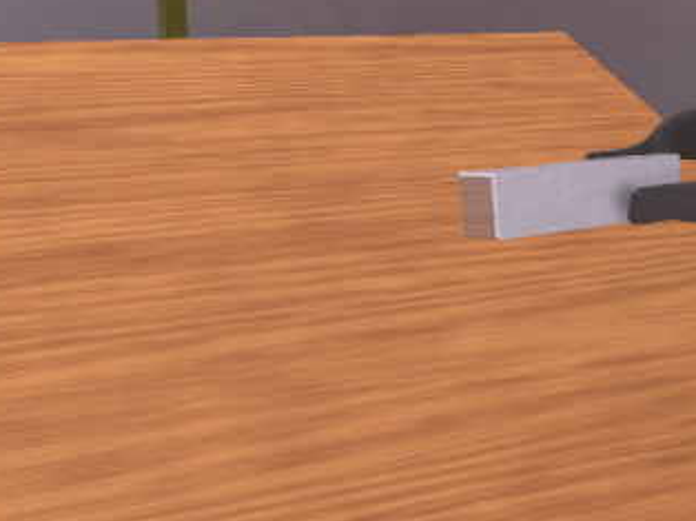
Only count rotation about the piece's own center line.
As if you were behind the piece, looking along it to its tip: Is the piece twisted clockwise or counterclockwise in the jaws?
clockwise
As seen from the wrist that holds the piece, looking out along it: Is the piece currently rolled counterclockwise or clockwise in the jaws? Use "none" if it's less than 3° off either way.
clockwise
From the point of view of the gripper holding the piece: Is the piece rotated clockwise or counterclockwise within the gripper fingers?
clockwise
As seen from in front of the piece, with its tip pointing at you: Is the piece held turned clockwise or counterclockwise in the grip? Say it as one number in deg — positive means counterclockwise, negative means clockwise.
23.1
